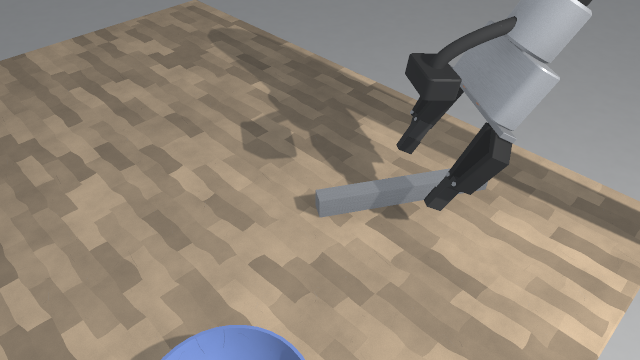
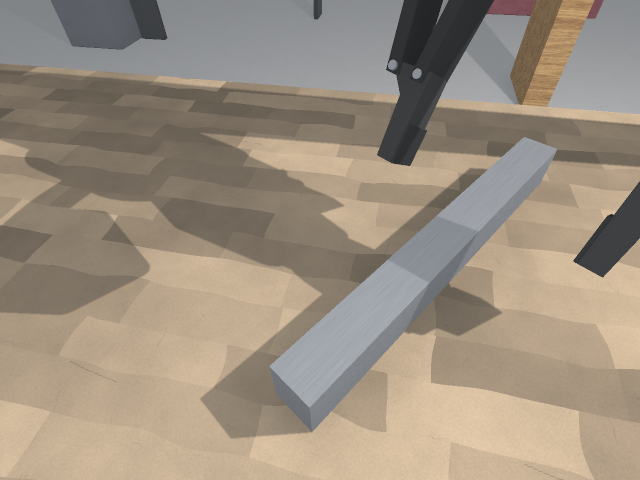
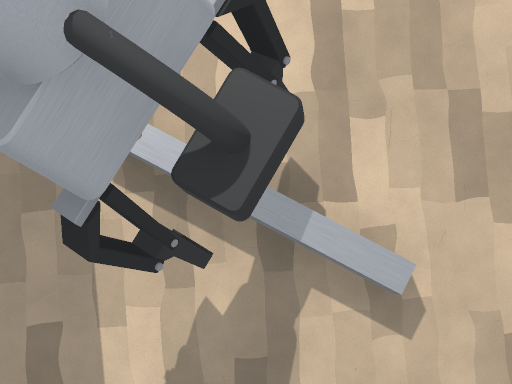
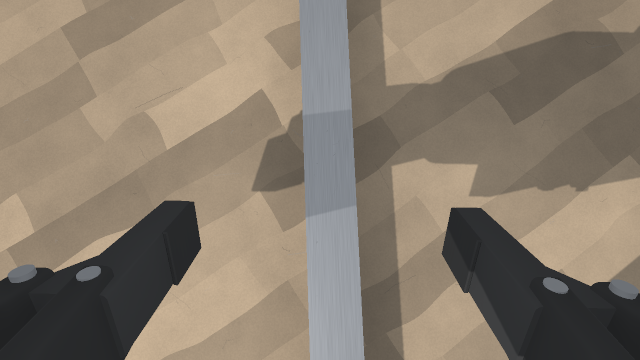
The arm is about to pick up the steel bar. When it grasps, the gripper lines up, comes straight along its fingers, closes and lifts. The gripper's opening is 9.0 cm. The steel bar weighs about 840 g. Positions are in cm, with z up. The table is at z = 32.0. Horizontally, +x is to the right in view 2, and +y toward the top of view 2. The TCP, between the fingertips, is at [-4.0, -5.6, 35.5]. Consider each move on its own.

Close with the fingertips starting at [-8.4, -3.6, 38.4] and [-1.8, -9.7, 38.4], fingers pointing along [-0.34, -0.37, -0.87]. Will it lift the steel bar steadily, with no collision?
No.

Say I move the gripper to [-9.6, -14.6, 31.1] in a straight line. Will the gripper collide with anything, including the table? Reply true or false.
true

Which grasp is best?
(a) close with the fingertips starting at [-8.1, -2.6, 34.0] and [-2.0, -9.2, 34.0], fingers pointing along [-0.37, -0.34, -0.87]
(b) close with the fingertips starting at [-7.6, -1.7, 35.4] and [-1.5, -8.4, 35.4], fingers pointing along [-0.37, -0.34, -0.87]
(a)

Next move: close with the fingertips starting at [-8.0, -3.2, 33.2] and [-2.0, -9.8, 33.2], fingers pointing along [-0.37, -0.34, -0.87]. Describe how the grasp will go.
It's held firmly, and lifts cleanly.

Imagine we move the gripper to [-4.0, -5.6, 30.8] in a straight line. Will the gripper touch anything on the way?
Yes.

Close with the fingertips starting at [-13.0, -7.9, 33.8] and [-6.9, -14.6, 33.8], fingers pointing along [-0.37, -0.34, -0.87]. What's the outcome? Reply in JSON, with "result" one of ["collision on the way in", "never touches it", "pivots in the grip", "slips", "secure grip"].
{"result": "pivots in the grip"}

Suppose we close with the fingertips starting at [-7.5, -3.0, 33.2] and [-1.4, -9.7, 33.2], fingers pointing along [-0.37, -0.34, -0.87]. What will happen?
It's held firmly, and lifts cleanly.
